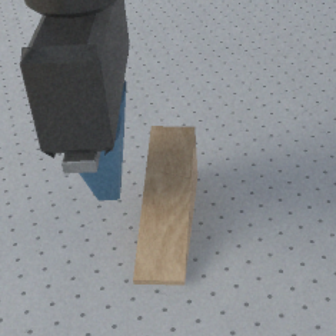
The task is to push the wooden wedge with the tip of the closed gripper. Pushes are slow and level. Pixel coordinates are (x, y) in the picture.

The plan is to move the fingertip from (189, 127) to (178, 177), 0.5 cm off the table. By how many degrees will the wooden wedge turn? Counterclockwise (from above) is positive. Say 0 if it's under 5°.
0
